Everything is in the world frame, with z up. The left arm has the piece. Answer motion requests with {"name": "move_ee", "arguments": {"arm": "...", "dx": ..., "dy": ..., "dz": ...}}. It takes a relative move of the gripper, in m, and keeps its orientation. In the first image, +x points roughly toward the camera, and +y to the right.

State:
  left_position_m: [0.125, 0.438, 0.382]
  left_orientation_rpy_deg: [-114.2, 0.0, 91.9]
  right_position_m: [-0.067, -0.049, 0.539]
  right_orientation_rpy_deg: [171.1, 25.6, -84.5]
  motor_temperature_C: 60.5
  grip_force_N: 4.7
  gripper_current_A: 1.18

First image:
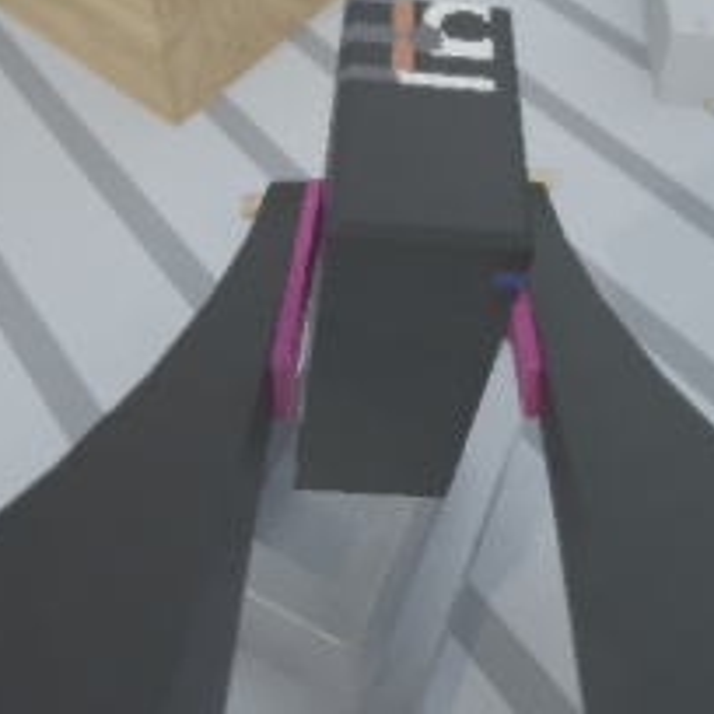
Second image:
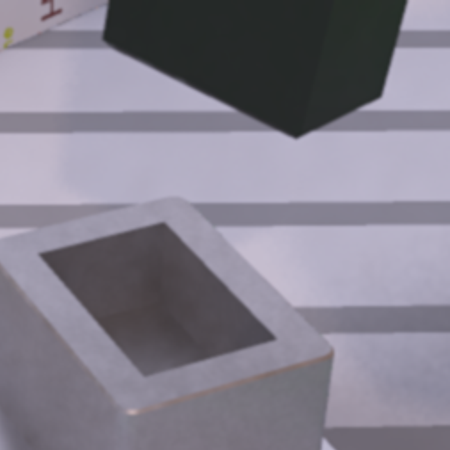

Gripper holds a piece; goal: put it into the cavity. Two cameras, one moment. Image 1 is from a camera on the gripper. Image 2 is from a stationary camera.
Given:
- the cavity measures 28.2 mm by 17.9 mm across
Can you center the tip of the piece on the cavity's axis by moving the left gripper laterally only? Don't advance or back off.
{"name": "move_ee", "arguments": {"arm": "left", "dx": -0.005, "dy": -0.007, "dz": 0.000}}

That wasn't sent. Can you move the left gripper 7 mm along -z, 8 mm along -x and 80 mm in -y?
{"name": "move_ee", "arguments": {"arm": "left", "dx": -0.008, "dy": -0.080, "dz": -0.007}}
